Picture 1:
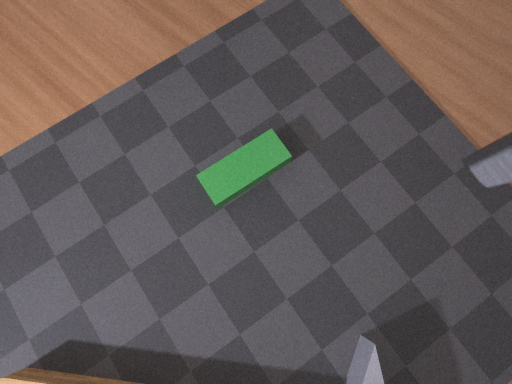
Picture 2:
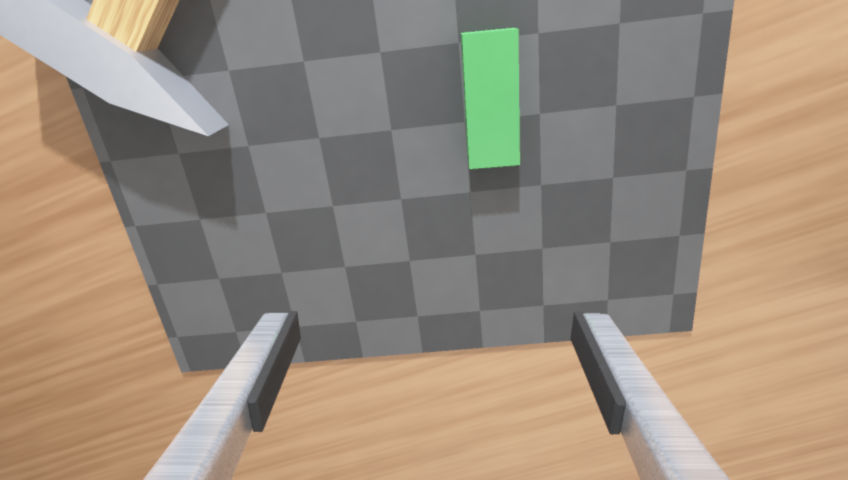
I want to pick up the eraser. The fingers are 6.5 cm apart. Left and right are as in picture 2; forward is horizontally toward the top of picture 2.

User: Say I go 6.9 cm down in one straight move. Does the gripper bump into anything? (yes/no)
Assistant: no
